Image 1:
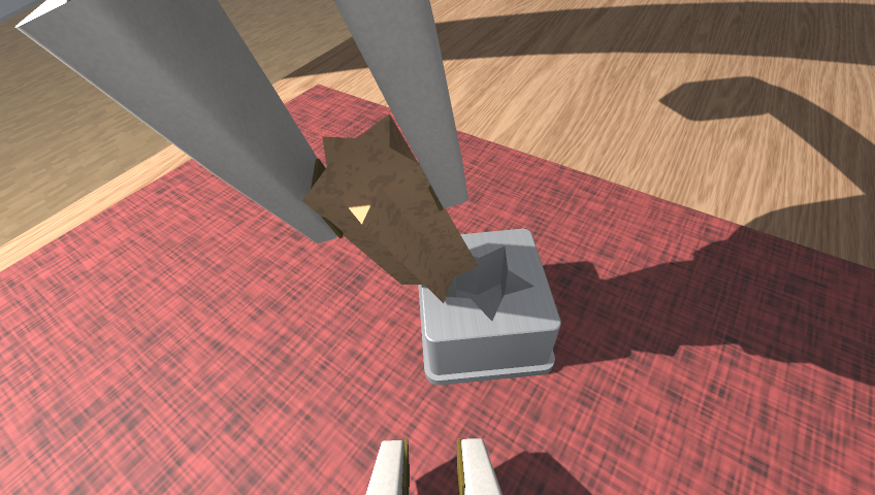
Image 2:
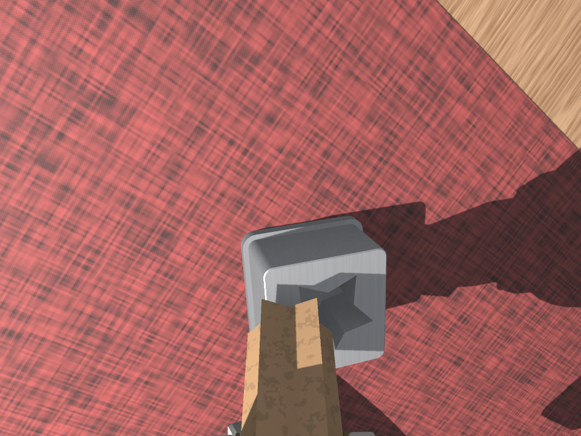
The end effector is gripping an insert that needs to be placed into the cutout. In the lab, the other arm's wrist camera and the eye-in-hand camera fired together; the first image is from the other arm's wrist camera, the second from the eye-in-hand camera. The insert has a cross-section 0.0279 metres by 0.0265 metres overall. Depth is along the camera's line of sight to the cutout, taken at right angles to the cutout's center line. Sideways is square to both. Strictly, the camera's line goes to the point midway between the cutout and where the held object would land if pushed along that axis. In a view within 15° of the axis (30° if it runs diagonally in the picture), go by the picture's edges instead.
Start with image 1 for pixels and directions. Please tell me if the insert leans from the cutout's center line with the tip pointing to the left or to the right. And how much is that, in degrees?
Right, 14°
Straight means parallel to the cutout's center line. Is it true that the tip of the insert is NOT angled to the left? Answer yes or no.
yes
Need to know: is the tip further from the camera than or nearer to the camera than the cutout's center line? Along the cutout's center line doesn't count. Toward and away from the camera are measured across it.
Further
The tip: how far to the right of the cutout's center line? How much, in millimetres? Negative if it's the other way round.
-16
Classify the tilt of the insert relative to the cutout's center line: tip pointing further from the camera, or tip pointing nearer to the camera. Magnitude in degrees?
Further, 18°
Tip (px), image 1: (437, 263)
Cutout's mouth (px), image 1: (483, 278)
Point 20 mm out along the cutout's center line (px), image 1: (485, 239)
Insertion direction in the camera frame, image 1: [0.06, 0.66, 0.75]
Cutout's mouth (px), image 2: (329, 317)
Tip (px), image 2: (289, 323)
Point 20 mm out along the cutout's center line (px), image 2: (351, 350)
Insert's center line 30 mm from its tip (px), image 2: (291, 408)
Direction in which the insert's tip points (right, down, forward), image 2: [-0.02, -0.61, 0.80]
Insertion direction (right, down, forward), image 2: [-0.28, -0.33, 0.90]
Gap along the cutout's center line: 5 mm
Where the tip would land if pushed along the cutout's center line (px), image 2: (285, 315)
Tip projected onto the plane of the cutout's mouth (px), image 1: (438, 273)
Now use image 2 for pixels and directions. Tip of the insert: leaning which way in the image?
Right
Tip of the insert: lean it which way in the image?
Left
